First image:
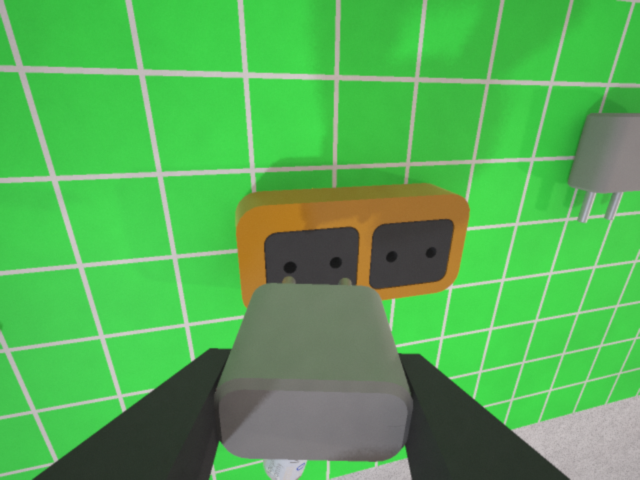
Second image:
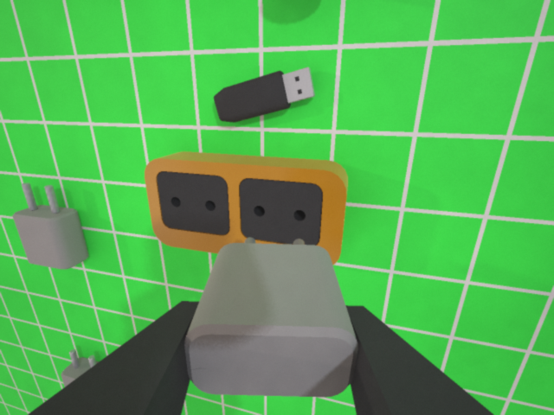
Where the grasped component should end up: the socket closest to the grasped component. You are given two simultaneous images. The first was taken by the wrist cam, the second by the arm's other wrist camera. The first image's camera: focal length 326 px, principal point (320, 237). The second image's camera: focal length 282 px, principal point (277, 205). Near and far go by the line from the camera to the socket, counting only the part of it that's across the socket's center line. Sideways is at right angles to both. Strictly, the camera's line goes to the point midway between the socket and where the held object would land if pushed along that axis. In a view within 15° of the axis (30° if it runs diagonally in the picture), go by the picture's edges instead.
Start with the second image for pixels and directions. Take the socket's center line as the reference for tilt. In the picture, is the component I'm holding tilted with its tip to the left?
Yes

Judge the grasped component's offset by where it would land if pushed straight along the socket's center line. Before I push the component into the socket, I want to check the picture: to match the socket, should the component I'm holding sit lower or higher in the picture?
higher

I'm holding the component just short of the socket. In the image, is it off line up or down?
down

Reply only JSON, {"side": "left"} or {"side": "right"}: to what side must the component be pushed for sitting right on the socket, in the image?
{"side": "left"}

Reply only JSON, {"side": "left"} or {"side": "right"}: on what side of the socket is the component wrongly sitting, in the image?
{"side": "right"}
